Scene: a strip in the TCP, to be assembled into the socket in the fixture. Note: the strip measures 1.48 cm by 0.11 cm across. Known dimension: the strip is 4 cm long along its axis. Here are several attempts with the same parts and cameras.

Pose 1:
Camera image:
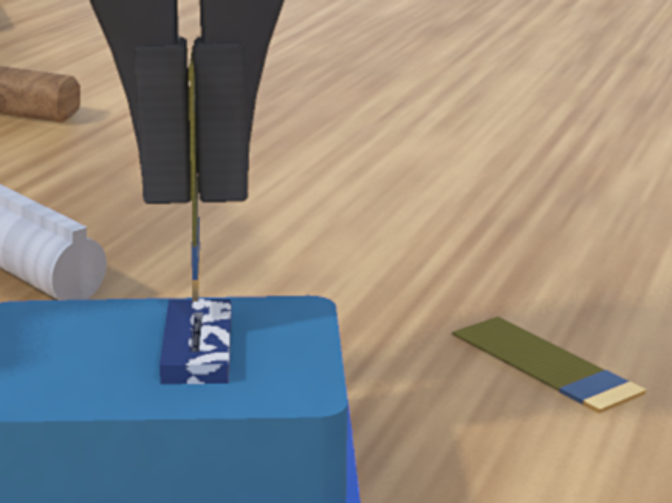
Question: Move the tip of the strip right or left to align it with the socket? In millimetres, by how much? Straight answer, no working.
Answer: left, 0.3 mm

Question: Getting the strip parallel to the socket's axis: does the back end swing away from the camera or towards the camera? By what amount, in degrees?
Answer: towards, 2 degrees

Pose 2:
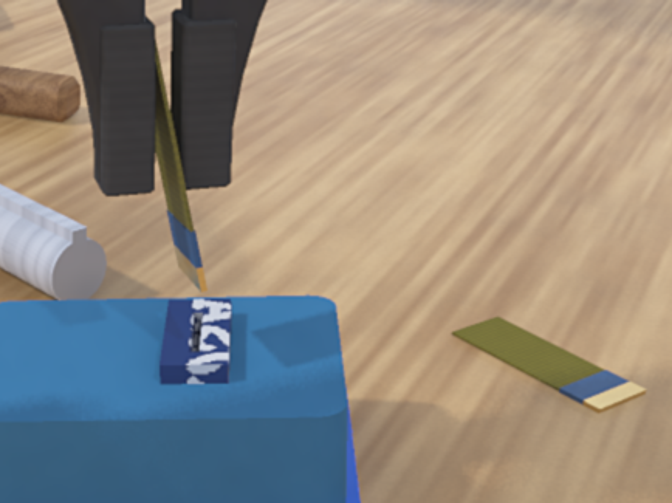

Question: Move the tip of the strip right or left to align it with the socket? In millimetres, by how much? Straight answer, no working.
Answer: right, 0.3 mm

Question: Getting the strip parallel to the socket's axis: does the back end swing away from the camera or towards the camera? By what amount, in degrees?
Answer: towards, 5 degrees

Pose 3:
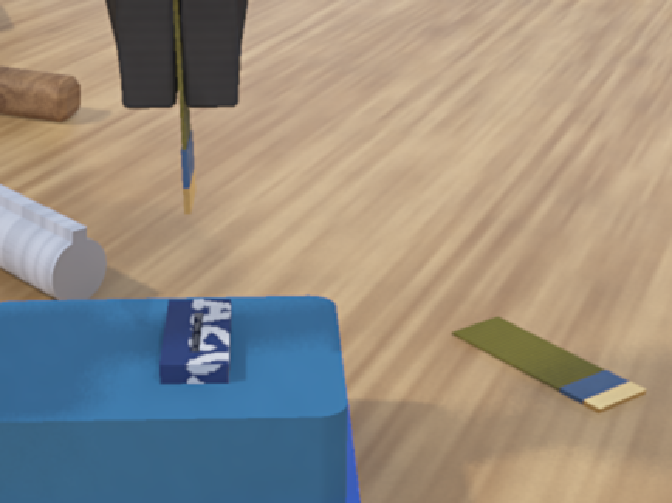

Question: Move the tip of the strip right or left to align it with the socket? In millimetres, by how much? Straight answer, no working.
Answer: right, 0.1 mm

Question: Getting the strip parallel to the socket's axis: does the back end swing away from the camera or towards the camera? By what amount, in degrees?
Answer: towards, 7 degrees

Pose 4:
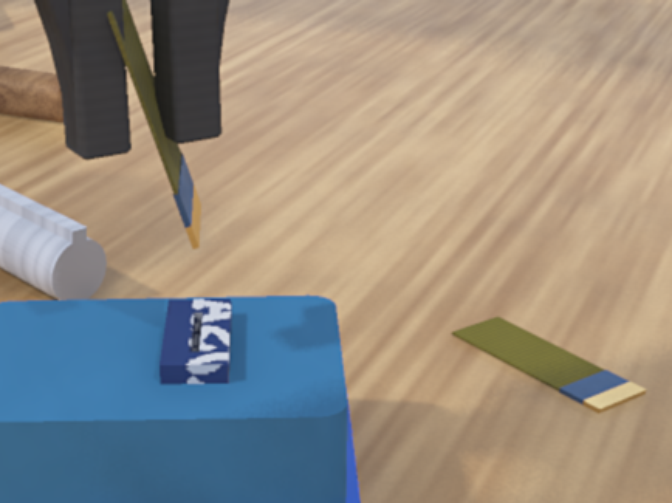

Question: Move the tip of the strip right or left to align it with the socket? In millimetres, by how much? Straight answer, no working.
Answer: left, 0.9 mm

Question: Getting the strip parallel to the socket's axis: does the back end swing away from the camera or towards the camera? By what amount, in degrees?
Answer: away, 5 degrees

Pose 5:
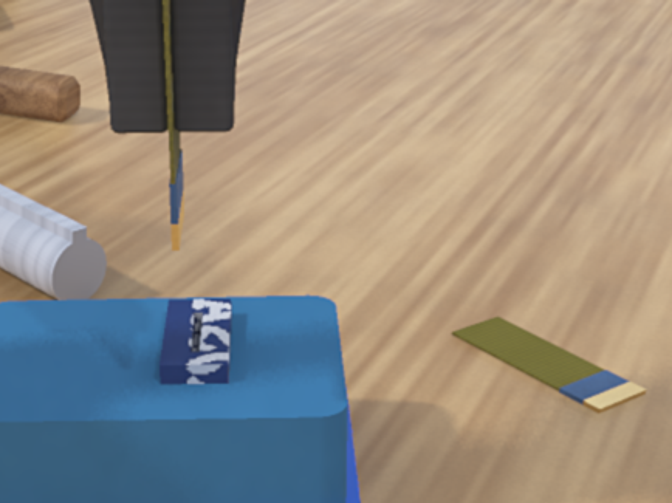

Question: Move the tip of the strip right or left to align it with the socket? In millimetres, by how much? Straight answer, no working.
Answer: right, 2.1 mm

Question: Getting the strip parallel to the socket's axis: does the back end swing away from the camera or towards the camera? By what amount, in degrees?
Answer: 0 degrees

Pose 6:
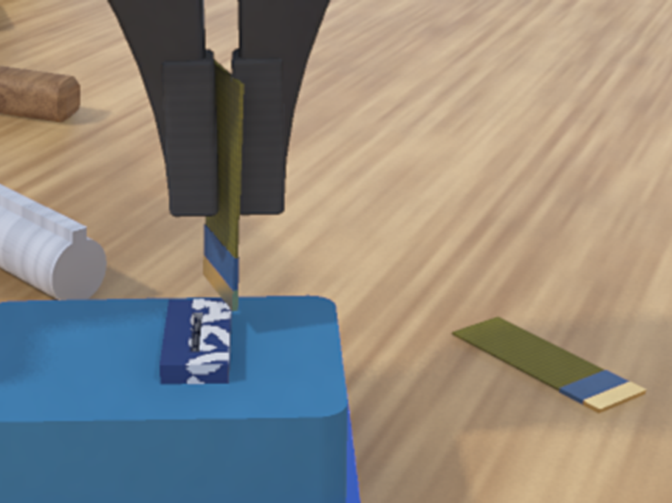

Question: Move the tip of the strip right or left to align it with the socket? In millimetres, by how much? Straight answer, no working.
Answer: left, 4.3 mm

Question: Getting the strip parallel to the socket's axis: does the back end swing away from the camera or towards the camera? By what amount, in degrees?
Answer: away, 3 degrees

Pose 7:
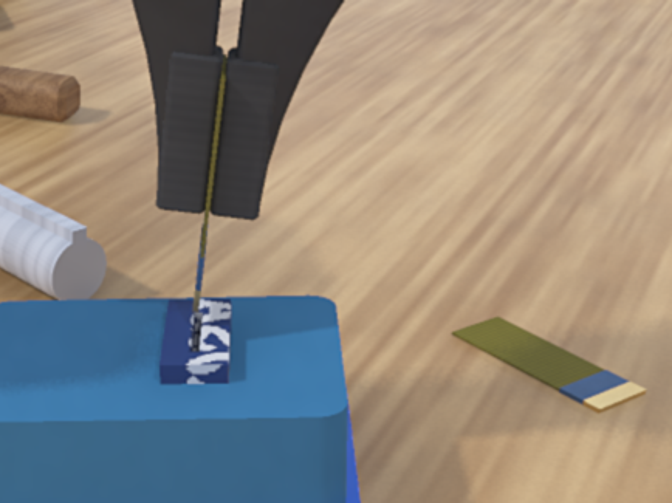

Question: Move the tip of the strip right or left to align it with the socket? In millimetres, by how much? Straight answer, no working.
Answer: left, 0.4 mm

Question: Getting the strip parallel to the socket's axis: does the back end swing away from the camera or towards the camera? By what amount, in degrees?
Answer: away, 1 degree
